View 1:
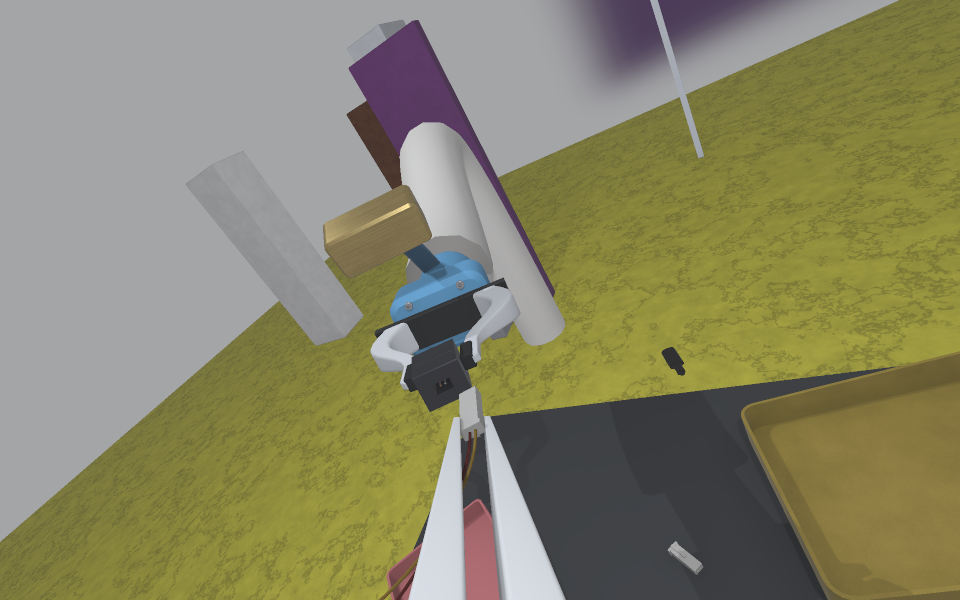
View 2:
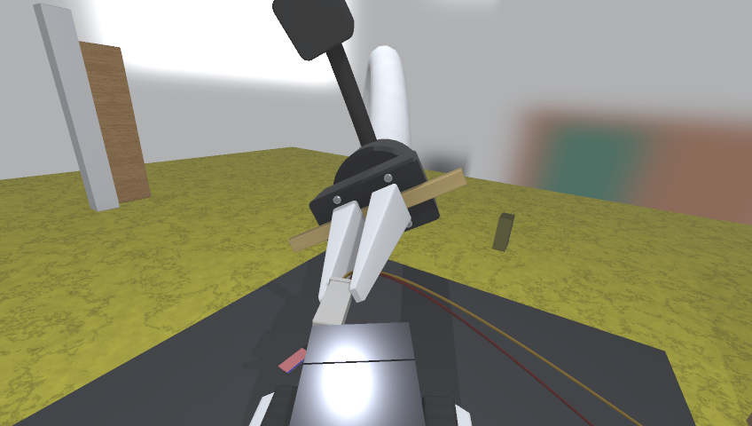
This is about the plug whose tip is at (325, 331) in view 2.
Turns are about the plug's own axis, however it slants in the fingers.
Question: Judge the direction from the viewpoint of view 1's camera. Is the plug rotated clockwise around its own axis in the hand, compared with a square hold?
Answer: no
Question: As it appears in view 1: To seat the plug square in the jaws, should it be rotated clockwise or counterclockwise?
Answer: clockwise
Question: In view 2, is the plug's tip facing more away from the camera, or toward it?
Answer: toward
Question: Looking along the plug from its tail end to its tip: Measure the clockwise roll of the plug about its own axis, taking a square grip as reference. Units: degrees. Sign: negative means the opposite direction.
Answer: -31
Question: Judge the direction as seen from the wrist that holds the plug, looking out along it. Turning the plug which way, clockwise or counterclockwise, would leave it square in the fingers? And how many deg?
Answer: clockwise, 31 degrees
